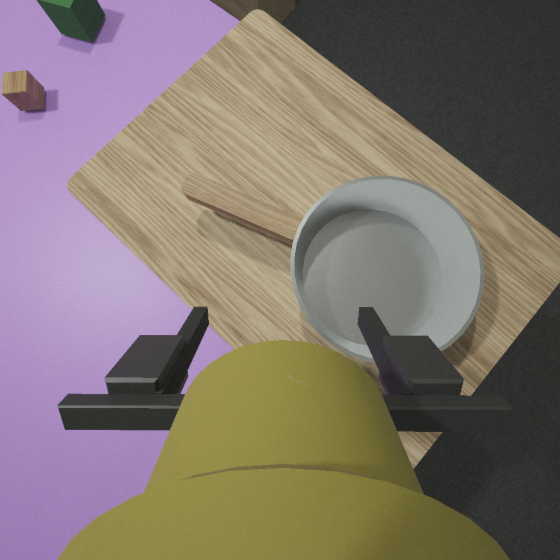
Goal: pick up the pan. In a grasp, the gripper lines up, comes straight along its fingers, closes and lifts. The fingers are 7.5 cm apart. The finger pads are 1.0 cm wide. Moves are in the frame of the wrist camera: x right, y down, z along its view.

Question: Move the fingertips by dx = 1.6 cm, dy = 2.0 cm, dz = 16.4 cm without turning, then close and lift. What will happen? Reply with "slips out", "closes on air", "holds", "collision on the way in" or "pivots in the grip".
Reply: collision on the way in

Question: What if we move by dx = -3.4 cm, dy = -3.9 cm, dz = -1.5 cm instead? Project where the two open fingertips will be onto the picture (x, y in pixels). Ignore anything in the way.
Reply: (126, 233) and (291, 233)

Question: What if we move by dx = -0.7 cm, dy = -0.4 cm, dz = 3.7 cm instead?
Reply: (210, 301) and (332, 301)
